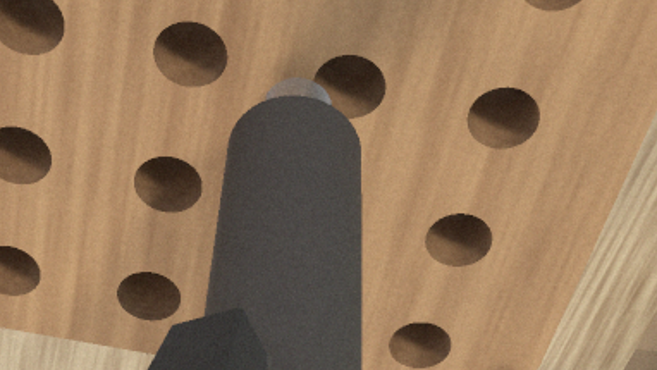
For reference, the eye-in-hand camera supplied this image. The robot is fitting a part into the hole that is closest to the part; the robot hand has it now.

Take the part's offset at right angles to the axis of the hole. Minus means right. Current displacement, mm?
6.5 mm

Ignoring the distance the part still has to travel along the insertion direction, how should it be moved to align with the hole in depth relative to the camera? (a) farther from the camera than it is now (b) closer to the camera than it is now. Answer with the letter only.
b
